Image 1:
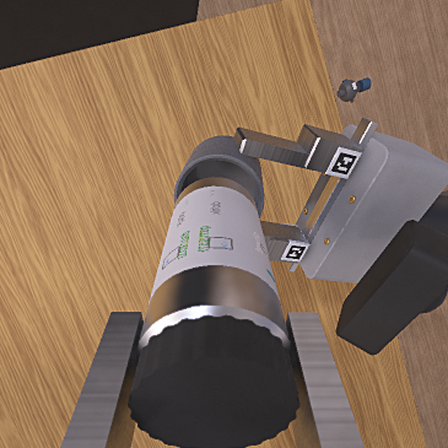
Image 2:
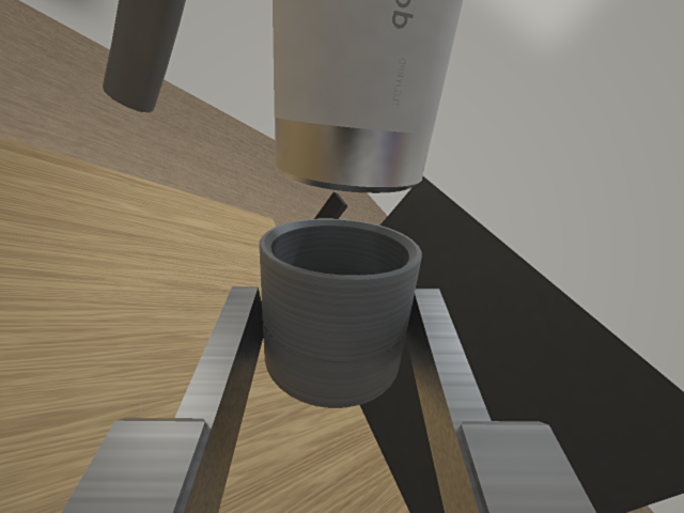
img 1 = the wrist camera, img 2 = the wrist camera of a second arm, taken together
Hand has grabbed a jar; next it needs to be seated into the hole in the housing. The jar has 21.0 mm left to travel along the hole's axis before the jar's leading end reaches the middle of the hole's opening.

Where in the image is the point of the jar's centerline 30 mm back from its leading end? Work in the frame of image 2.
(360, 53)
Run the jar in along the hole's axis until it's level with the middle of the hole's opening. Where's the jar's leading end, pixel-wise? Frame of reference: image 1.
(218, 200)
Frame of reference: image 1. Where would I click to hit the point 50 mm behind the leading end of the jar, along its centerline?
(215, 273)
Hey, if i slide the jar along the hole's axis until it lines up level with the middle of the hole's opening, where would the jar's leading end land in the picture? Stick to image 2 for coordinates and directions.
(343, 240)
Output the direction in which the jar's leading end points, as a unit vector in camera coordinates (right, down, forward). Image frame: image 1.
[-0.02, -0.57, 0.82]
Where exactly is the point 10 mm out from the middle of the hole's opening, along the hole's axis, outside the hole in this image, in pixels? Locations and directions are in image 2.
(343, 210)
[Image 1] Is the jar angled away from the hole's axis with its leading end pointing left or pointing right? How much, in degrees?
left, 5°
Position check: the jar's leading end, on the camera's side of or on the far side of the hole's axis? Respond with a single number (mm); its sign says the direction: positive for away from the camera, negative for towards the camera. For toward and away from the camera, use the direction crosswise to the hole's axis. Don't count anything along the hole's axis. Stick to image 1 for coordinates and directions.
-0.7
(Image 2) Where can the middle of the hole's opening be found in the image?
(341, 240)
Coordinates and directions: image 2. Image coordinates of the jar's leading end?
(348, 175)
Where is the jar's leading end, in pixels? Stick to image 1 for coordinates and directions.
(215, 216)
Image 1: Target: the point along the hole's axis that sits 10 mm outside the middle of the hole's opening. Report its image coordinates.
(217, 208)
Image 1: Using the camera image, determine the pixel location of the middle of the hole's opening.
(218, 201)
